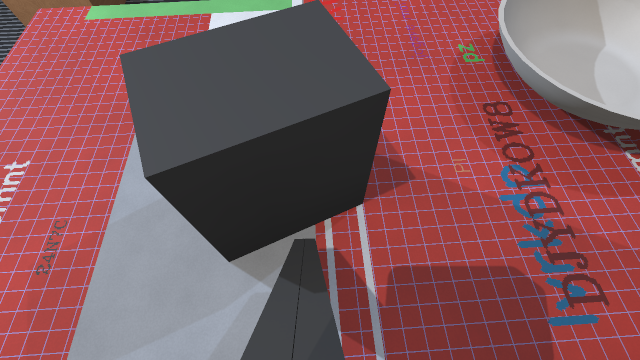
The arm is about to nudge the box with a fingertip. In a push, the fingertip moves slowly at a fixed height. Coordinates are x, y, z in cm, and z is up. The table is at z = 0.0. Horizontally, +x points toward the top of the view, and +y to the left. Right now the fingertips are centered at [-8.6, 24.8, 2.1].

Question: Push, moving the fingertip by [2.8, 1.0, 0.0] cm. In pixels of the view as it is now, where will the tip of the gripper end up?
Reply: [284, 193]

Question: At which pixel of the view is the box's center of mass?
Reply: [268, 146]

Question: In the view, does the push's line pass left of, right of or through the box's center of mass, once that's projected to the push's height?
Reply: Through it

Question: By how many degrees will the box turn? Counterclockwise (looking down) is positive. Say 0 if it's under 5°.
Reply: 0
